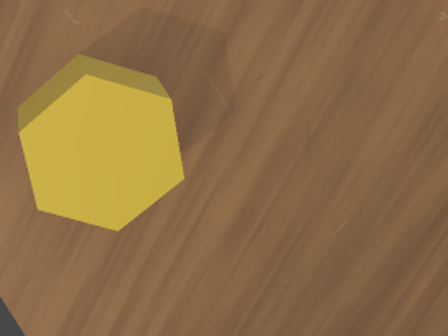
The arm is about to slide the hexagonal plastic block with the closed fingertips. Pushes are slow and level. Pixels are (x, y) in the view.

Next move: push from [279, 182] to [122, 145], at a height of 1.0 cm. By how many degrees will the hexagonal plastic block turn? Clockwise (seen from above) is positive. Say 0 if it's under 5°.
0

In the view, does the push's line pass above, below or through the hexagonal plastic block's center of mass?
Through it

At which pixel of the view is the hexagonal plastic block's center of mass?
[98, 142]
